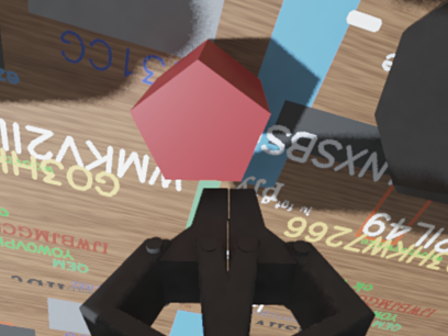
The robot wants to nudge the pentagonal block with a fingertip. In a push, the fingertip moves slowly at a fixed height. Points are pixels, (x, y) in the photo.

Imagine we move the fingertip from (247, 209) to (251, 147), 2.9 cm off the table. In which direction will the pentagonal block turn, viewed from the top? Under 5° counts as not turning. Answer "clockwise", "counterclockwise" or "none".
counterclockwise

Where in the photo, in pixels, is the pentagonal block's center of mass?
(205, 111)

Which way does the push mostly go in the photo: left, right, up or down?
up
